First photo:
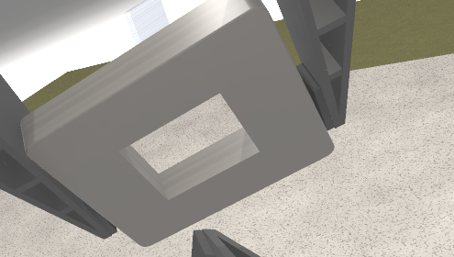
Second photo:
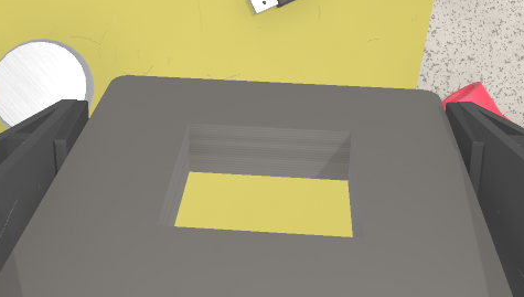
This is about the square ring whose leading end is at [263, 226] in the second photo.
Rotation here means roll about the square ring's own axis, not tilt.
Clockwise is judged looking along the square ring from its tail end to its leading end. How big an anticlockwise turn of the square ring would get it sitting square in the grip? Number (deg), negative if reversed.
4
